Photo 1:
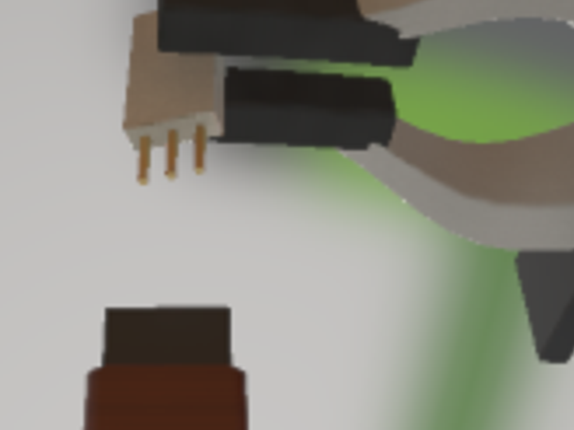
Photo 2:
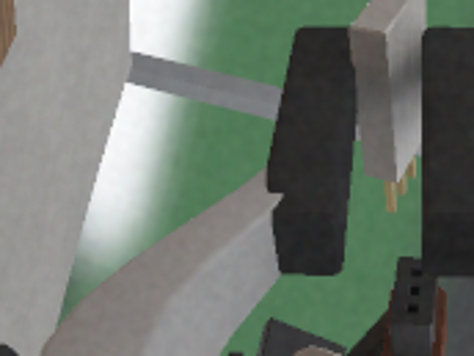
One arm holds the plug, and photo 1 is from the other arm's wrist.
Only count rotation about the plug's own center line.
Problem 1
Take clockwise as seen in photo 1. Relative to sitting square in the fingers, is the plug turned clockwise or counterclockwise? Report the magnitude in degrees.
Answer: 21° counterclockwise
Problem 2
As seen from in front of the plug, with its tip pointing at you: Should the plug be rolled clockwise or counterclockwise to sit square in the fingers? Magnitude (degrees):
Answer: 21° clockwise
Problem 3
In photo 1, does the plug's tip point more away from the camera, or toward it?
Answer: Toward
